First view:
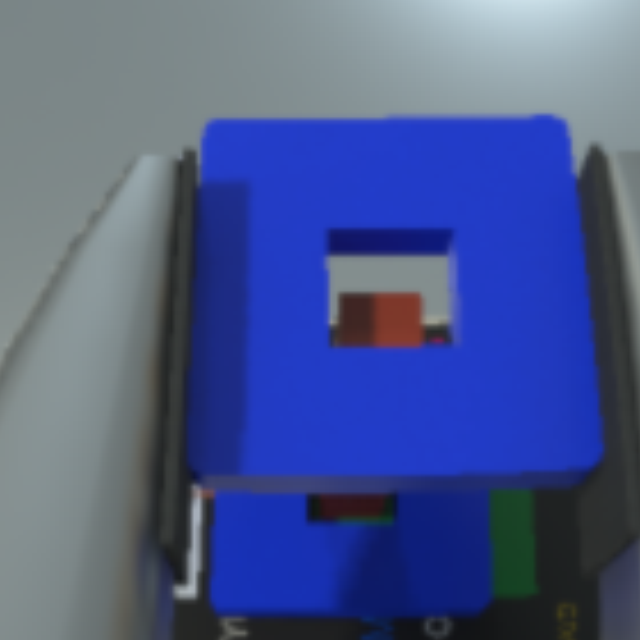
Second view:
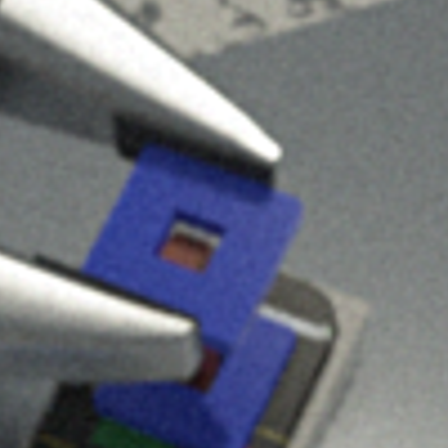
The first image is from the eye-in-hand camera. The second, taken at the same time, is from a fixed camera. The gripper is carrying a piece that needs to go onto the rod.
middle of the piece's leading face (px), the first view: (388, 312)
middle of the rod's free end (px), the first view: (381, 329)
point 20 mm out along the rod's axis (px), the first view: (401, 219)
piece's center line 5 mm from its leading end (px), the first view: (392, 287)
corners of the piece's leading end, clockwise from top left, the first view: (206, 148), (556, 145), (589, 485), (189, 492)
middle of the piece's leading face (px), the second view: (191, 255)
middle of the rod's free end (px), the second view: (184, 250)
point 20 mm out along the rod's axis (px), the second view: (179, 193)
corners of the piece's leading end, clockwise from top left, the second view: (149, 157), (305, 215), (235, 359), (76, 295)
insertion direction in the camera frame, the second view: [0.12, 0.50, 0.86]
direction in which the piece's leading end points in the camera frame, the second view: [0.12, 0.50, 0.86]
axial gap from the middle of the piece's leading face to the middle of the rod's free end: 0.02 cm
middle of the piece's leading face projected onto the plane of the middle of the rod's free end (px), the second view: (191, 255)
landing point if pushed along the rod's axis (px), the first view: (388, 313)
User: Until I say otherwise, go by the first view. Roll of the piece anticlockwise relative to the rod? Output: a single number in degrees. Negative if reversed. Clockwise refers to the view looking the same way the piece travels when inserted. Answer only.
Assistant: 0.0
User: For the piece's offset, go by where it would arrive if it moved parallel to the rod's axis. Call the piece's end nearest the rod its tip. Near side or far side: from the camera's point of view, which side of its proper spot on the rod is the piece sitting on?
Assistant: Far side
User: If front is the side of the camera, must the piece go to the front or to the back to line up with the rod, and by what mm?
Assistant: To the front, 1.5 mm.
